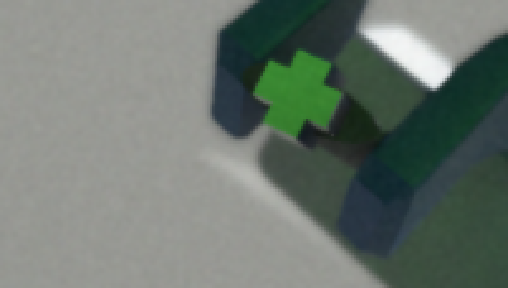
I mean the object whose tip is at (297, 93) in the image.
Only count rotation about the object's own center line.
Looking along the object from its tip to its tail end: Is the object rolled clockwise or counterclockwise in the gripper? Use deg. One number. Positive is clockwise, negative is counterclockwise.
-14
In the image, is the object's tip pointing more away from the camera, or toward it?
toward
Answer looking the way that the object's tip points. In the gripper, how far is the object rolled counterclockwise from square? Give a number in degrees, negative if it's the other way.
-14
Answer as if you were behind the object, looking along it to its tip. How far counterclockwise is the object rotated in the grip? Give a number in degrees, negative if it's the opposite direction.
-14
